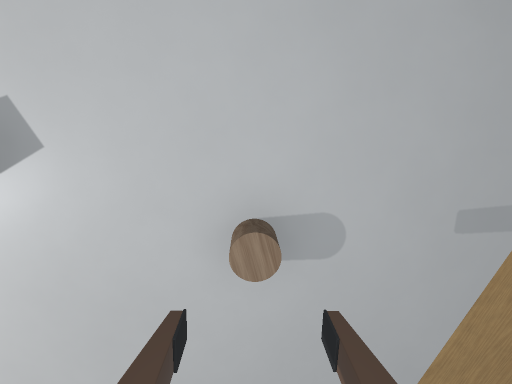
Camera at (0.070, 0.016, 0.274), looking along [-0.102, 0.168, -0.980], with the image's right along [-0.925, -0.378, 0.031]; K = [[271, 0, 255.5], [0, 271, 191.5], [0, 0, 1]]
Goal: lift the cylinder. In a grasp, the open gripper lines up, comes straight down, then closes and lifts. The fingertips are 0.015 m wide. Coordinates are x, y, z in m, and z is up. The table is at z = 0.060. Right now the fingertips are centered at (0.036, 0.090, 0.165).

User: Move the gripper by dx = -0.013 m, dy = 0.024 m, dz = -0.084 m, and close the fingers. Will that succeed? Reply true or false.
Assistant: false

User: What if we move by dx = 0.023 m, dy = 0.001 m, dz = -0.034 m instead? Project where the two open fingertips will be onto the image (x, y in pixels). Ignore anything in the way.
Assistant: (160, 272) and (268, 272)
